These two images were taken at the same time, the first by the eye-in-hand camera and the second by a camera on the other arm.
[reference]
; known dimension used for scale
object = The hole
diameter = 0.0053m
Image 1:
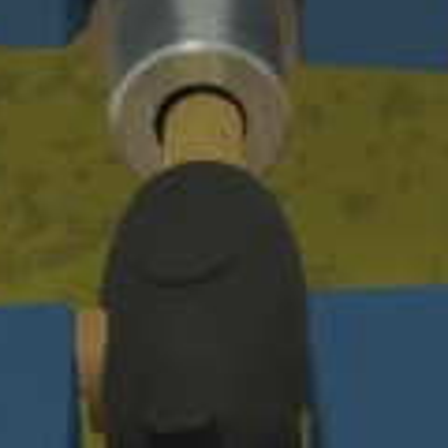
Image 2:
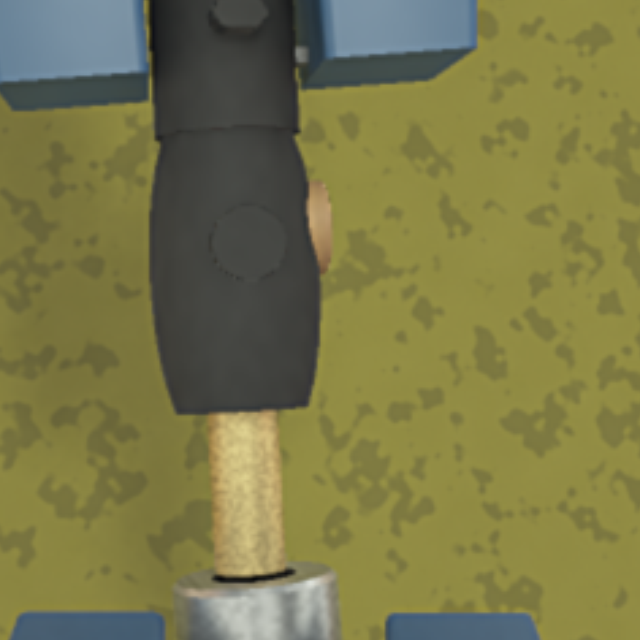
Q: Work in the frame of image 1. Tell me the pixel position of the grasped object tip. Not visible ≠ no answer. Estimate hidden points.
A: (203, 125)
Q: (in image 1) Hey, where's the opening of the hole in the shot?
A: (200, 124)
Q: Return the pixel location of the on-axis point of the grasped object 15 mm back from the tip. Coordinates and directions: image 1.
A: (203, 273)
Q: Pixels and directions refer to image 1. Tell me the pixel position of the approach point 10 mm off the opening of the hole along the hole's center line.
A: (205, 213)
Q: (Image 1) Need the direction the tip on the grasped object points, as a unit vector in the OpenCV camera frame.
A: [0.01, -0.43, 0.90]
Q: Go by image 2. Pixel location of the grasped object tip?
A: (250, 571)
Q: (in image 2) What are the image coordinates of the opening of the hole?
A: (253, 575)
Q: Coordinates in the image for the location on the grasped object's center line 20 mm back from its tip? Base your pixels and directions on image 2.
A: (234, 267)
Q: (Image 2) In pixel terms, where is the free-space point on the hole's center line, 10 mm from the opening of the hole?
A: (241, 423)
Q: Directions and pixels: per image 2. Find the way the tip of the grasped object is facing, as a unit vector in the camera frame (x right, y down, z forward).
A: [0.05, 1.00, -0.04]
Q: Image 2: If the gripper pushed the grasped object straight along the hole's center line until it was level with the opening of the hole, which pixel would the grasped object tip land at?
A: (251, 575)
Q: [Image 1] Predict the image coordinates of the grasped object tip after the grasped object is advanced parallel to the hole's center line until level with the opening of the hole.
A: (203, 123)
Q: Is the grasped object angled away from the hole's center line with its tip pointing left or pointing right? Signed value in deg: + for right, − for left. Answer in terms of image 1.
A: 2
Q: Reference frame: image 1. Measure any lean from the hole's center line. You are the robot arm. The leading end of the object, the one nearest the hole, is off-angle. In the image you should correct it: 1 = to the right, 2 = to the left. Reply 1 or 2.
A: 2
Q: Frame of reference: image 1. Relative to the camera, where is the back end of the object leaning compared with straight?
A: Away from the camera
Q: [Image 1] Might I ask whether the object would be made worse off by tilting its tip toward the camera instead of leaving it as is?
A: Yes
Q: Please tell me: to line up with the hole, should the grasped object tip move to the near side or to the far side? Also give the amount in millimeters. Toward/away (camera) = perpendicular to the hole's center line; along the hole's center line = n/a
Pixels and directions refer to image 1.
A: 0 mm
